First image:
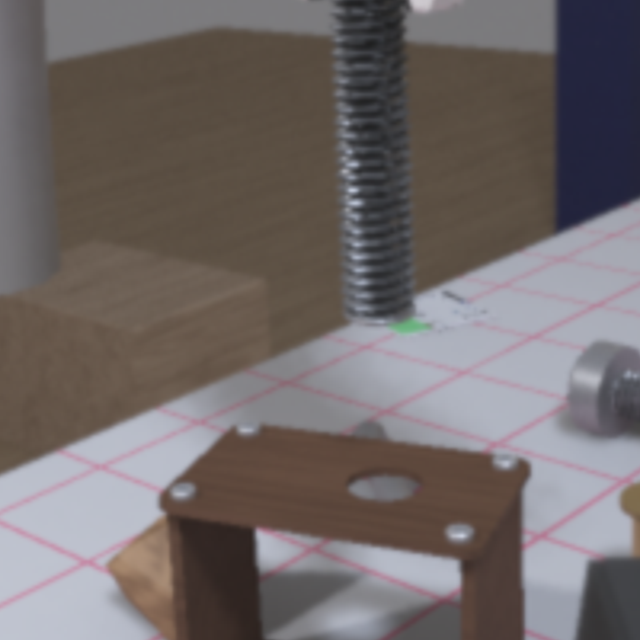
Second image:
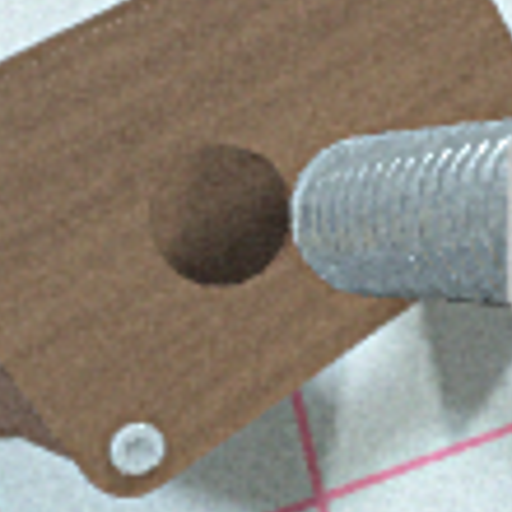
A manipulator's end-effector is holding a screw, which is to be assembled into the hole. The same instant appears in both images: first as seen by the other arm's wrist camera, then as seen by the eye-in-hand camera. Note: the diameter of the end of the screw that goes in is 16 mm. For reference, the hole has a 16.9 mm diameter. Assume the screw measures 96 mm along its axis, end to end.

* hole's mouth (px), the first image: (384, 483)
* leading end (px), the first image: (379, 314)
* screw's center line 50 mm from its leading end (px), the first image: (370, 83)
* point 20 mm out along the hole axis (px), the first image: (382, 398)
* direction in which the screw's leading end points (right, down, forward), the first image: [0.07, 0.96, 0.27]
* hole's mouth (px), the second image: (224, 216)
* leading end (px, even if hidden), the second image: (367, 215)
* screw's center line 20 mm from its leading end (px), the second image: (466, 213)
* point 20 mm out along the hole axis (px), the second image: (291, 216)
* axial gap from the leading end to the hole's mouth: 39 mm
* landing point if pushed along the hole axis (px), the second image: (223, 216)
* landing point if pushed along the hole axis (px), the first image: (385, 483)
